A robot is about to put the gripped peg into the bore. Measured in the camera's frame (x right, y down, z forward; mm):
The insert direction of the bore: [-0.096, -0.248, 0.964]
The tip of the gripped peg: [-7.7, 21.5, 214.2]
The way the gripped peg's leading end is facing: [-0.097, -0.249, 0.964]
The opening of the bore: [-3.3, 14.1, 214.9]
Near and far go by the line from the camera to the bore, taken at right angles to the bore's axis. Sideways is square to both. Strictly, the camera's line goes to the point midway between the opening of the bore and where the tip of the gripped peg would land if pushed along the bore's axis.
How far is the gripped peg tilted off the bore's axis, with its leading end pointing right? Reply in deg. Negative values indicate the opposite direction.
0
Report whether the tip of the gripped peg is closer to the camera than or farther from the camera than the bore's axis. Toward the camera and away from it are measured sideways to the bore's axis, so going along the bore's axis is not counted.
farther
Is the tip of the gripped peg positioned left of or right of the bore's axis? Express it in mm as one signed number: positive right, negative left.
-5.9
